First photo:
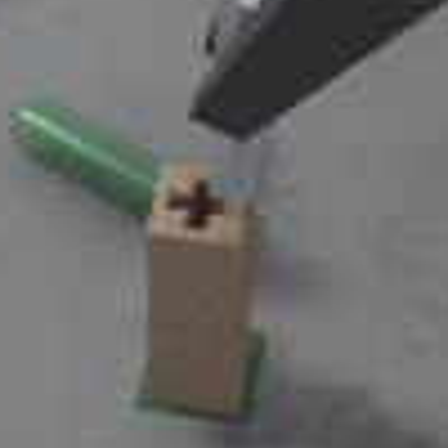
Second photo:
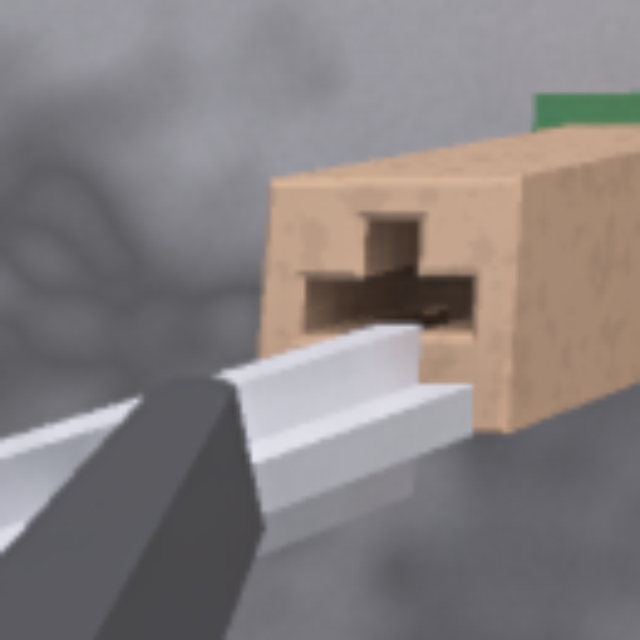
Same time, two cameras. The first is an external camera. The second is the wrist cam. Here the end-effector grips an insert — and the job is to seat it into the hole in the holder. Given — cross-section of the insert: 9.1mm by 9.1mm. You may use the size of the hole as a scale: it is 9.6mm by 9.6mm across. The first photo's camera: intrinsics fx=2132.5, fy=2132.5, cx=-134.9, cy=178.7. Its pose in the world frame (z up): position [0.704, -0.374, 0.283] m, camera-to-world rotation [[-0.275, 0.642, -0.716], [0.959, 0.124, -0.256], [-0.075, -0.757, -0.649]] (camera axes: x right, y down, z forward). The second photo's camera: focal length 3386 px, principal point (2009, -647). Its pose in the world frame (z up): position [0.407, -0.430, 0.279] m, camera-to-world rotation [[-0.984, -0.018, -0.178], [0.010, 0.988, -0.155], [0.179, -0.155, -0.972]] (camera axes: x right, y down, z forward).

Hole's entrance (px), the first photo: (201, 203)
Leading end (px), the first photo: (239, 192)
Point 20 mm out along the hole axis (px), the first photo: (201, 113)
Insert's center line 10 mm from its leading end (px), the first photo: (242, 154)
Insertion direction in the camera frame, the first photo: [0.12, 0.65, 0.75]
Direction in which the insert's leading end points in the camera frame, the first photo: [0.10, 0.56, 0.82]
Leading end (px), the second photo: (394, 409)
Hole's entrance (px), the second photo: (385, 306)
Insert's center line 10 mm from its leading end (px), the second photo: (290, 446)
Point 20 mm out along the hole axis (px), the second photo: (211, 354)
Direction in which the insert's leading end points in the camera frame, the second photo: [0.08, 0.11, 0.99]
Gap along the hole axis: 1.7 mm
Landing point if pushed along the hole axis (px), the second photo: (407, 405)
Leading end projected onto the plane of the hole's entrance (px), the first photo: (239, 199)
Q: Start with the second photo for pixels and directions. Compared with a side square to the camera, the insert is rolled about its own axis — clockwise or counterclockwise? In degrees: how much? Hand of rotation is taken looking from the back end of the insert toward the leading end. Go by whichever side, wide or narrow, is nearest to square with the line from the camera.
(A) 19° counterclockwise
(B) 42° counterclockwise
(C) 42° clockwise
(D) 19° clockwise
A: D
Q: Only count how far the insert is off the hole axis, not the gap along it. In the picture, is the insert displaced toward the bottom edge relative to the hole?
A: Yes
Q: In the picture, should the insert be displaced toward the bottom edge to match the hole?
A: No
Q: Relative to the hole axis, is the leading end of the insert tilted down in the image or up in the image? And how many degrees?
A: 1° up
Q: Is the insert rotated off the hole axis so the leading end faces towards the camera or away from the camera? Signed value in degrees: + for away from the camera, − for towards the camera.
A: -7
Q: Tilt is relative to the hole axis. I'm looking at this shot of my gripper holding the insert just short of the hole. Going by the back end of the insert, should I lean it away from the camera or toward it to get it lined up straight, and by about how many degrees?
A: Toward the camera, 7°
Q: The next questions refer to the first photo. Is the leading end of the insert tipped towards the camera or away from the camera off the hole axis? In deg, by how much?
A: 7° away
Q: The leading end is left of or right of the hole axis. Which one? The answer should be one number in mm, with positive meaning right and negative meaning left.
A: 5.6
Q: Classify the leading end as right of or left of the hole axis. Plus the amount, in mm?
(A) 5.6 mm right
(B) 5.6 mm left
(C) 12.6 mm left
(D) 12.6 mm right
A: A
